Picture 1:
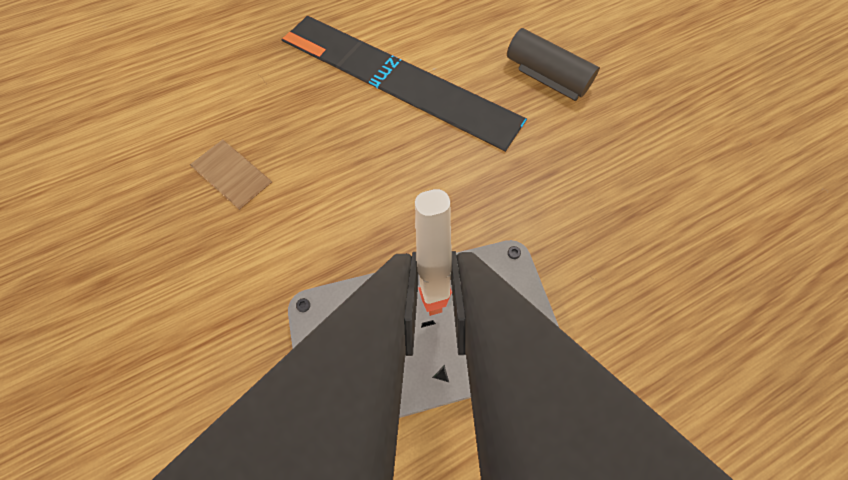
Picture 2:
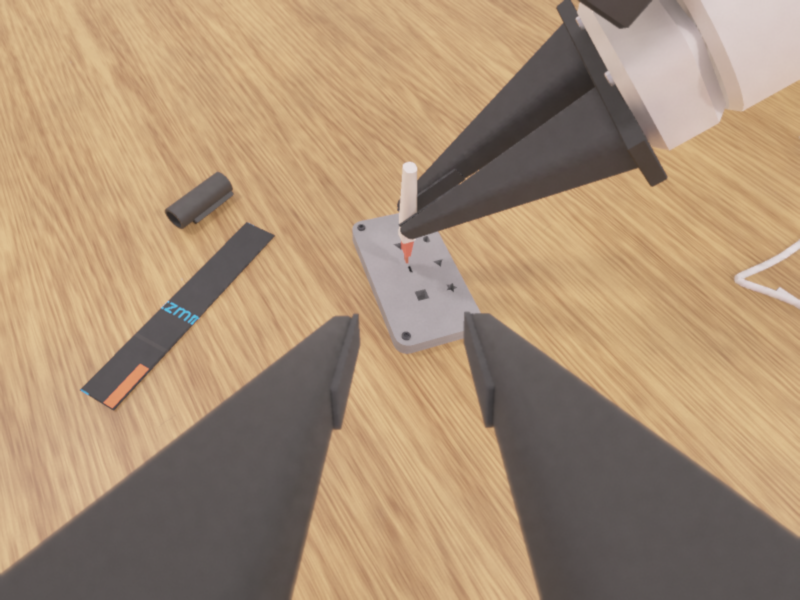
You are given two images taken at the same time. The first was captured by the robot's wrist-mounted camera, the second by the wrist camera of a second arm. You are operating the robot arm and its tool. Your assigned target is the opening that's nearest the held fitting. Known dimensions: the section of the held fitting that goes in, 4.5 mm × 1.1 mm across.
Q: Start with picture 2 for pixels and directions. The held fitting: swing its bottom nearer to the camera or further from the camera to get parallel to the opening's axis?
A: nearer
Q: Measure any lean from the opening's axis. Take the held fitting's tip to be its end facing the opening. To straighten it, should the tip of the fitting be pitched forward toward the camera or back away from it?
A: The tip should be pitched forward toward the camera.
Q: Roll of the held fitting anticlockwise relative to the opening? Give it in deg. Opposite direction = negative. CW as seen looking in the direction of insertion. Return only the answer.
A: 1
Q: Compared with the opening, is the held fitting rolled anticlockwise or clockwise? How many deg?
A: anticlockwise, 1°
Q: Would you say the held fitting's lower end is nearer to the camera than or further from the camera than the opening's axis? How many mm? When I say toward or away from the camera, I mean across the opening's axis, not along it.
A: further, 2 mm
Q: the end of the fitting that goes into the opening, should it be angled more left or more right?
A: left
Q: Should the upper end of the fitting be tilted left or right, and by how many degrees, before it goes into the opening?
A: Right, 3 degrees
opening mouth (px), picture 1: (428, 323)
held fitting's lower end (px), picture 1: (435, 312)
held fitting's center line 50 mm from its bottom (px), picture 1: (433, 241)
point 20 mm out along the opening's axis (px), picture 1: (428, 306)
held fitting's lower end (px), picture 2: (405, 260)
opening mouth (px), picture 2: (410, 269)
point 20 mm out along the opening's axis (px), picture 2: (413, 245)
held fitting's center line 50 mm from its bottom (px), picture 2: (408, 194)
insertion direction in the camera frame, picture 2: [-0.07, 0.57, 0.82]
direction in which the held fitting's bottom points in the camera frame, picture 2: [-0.02, 0.54, 0.84]
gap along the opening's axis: 4 mm
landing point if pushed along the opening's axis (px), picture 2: (405, 265)
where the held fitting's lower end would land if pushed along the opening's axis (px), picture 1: (435, 316)
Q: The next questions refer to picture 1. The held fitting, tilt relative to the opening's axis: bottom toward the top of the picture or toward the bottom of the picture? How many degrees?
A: down, 3°
